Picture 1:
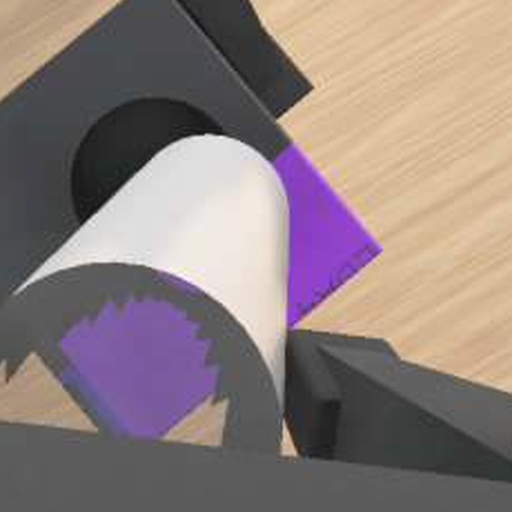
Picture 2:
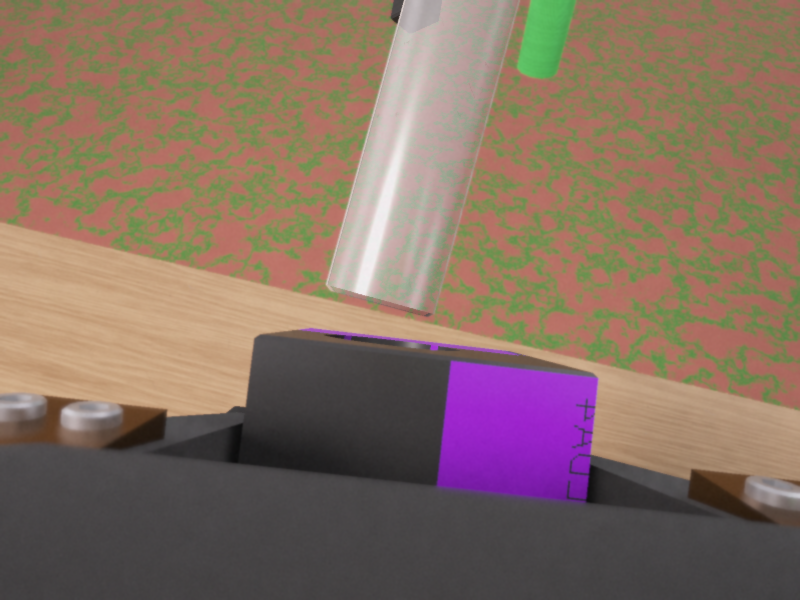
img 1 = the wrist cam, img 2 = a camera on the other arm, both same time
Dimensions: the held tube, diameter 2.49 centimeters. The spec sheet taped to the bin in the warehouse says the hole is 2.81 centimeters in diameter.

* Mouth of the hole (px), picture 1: (156,183)
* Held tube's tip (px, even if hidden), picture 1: (209,213)
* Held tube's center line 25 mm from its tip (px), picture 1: (196,242)
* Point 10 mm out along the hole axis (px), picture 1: (157,187)
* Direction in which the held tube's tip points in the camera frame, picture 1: [0.13, -0.02, 0.99]
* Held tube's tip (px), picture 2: (379,303)
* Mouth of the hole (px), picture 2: (391,342)
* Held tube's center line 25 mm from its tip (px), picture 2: (408,195)
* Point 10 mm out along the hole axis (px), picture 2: (397,294)
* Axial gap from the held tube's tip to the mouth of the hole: 8 mm
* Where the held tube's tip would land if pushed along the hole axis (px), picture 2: (375,338)
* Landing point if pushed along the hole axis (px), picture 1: (206,209)

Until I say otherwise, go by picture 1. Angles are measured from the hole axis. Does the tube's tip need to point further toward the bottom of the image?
Yes

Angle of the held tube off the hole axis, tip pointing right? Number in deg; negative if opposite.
8

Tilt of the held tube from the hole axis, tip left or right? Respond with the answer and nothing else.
Right

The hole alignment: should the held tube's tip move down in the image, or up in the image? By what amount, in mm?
4 mm up

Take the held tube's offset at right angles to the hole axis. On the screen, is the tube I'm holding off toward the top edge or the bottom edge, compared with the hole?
bottom
